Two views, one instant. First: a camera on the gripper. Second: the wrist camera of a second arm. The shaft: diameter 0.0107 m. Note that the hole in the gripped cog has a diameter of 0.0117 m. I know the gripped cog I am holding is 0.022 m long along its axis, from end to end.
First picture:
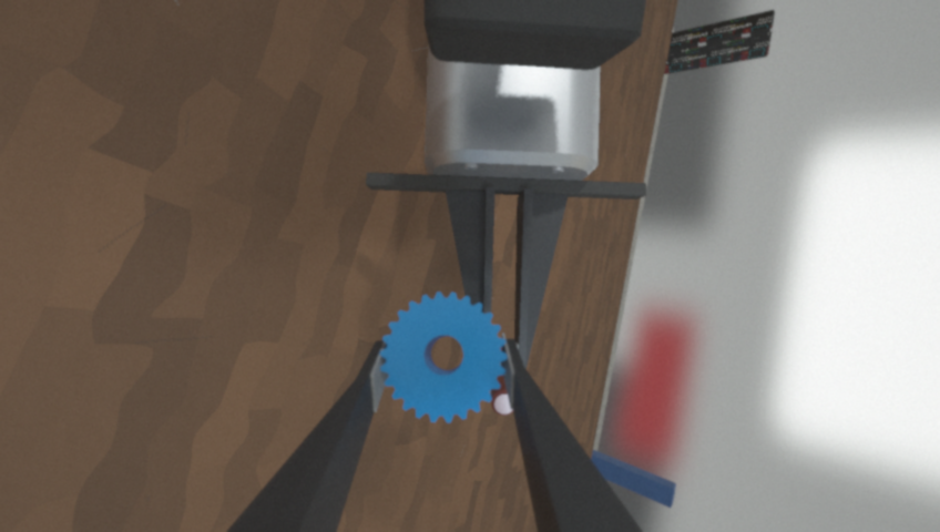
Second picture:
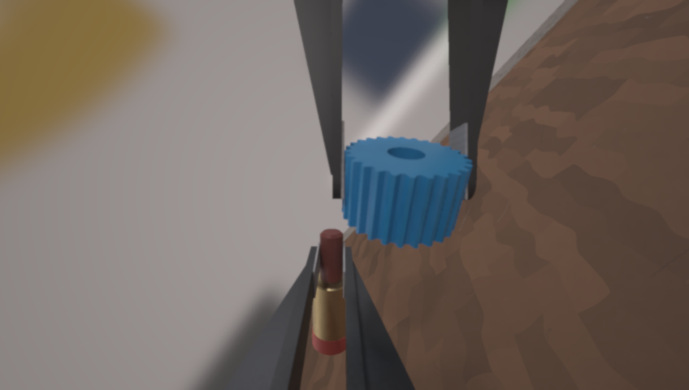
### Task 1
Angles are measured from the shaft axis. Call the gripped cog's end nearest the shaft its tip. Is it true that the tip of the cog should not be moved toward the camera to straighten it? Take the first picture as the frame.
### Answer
No
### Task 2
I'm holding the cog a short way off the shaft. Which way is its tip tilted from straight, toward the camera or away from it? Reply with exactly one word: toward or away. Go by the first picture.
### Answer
away
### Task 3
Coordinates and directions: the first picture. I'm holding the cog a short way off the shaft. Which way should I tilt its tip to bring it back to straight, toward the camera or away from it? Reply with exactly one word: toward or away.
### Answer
toward
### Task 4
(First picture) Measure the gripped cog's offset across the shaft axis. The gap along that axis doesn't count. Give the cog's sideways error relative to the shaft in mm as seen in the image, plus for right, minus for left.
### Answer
-18.9 mm
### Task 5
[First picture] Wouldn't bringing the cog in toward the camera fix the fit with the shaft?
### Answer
No
